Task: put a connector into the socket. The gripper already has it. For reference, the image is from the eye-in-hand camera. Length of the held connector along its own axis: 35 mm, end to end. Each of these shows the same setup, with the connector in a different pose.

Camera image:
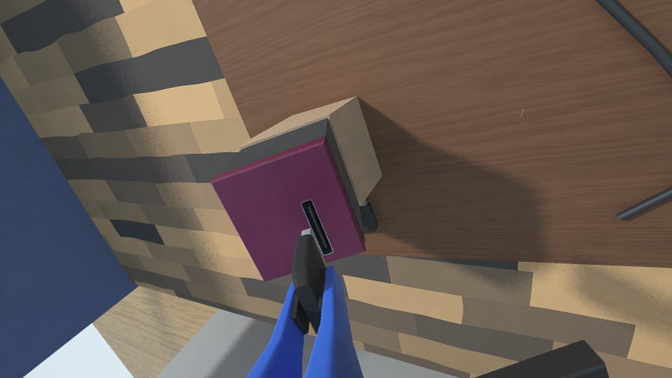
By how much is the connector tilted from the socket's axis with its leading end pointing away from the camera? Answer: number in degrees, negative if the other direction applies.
-4
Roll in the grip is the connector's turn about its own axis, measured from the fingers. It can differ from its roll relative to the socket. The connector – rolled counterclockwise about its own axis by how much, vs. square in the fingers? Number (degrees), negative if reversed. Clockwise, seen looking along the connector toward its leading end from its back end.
-10
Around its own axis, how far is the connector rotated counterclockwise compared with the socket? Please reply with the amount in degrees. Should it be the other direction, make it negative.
-2
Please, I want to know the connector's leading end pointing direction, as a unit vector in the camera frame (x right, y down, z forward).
[-0.02, -0.44, 0.90]
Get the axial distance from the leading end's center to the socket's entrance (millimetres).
18.7

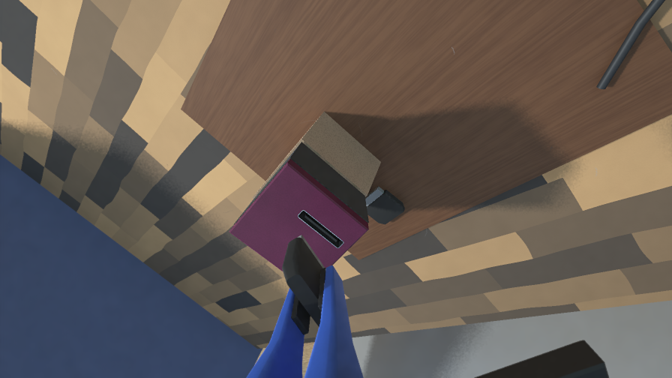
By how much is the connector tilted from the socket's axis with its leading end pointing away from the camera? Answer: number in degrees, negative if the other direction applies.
6
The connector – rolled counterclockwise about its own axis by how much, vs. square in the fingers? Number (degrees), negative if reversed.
4
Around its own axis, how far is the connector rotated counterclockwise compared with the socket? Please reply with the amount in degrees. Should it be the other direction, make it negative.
-17
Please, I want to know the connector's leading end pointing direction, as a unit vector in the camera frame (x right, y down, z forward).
[-0.04, -0.24, 0.97]
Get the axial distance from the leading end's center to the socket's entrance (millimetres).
46.6

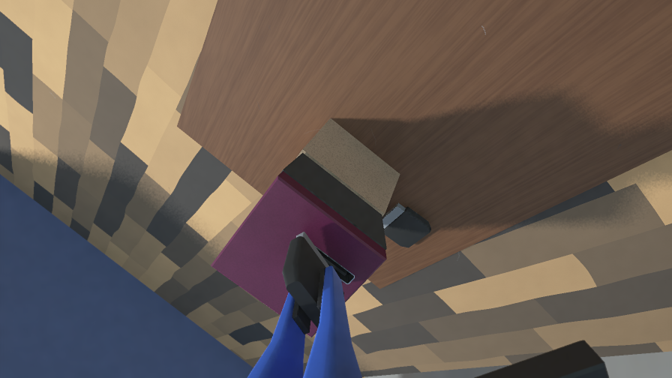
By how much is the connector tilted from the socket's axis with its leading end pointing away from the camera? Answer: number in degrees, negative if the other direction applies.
-4
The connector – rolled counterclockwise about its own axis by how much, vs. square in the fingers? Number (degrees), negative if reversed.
4
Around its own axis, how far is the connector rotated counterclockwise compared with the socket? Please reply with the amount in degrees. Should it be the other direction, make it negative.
-21
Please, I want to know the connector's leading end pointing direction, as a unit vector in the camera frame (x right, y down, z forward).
[0.00, -0.35, 0.94]
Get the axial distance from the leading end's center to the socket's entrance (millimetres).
2.1
